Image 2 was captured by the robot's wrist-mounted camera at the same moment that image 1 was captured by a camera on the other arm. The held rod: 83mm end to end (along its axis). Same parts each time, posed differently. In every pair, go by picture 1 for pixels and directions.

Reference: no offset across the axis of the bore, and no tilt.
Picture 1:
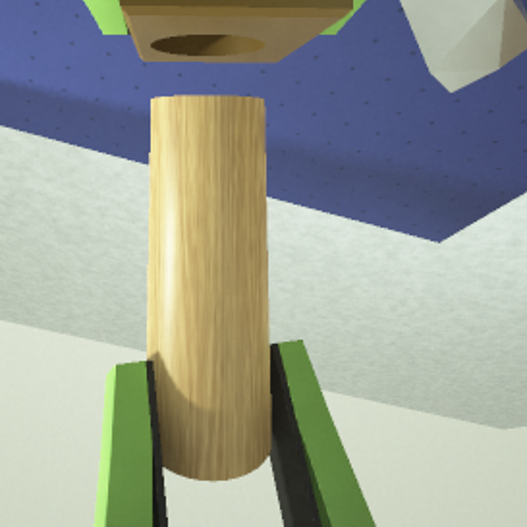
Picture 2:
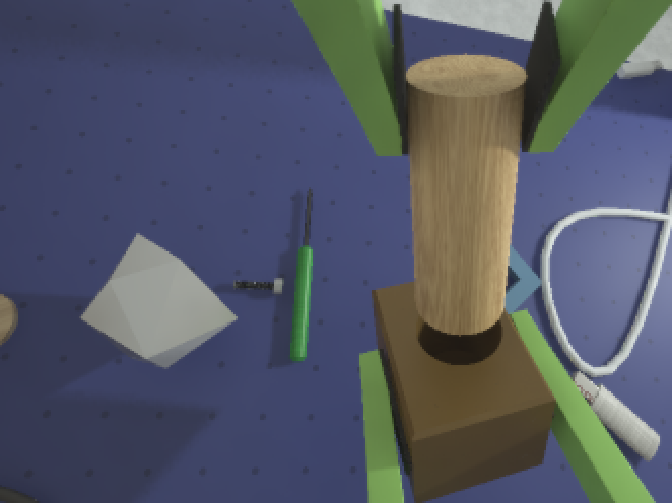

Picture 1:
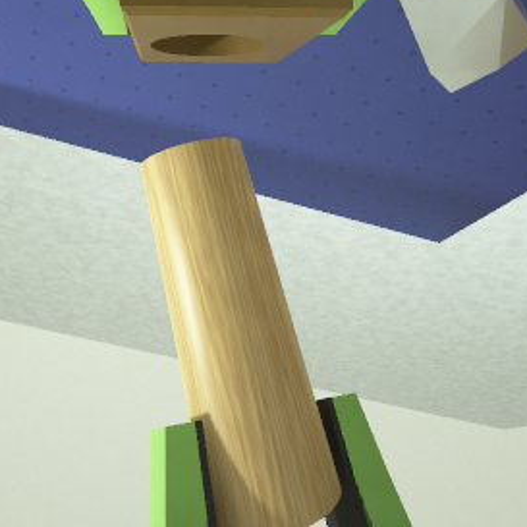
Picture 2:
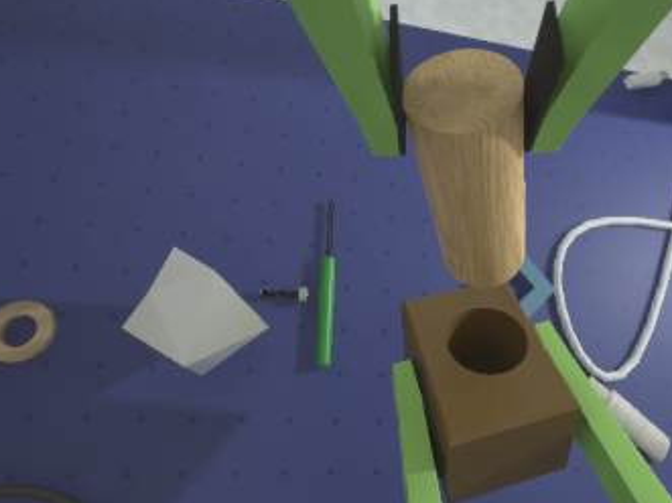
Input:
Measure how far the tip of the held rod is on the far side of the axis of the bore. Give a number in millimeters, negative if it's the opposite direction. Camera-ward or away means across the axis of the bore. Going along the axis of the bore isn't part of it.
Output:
16.3

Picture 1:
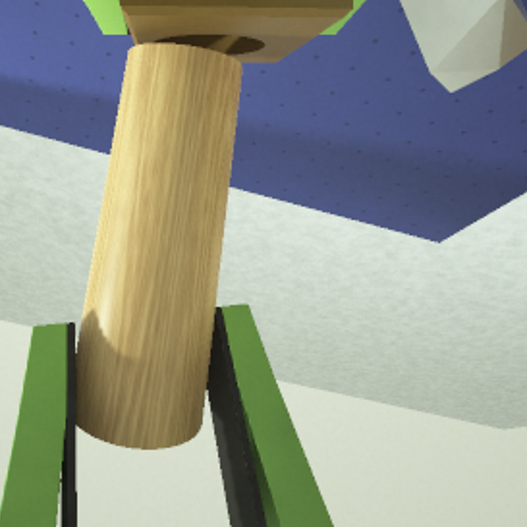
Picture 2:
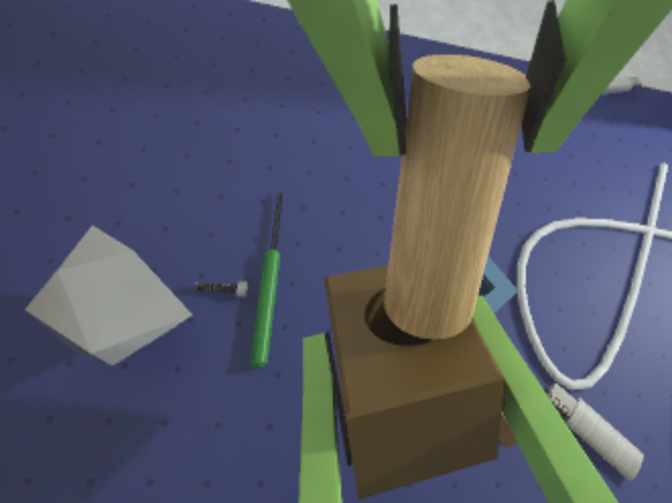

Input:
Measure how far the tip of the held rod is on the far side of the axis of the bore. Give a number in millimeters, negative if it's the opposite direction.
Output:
-3.7

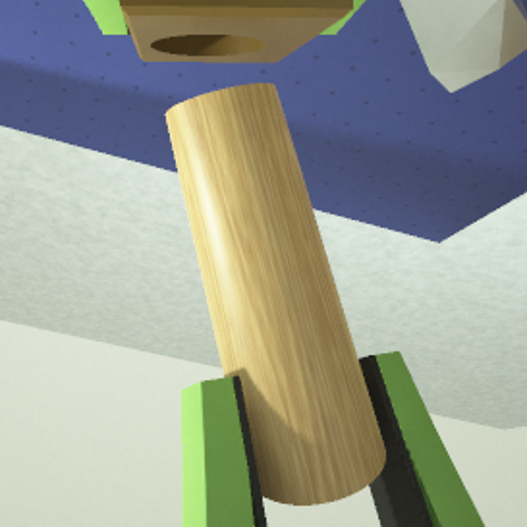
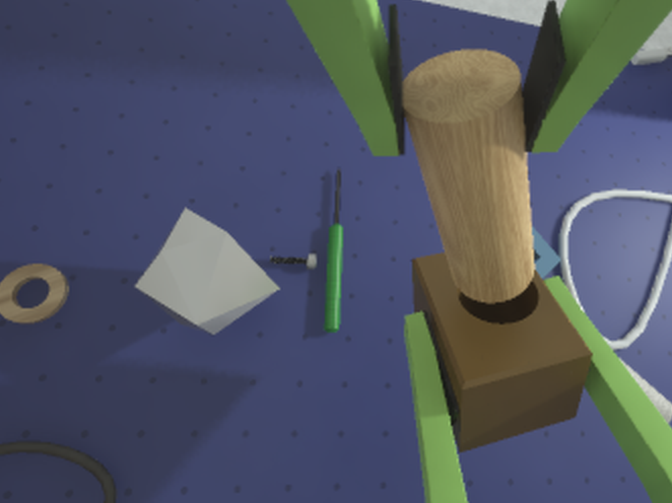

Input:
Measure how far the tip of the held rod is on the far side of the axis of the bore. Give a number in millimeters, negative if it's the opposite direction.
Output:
-0.2
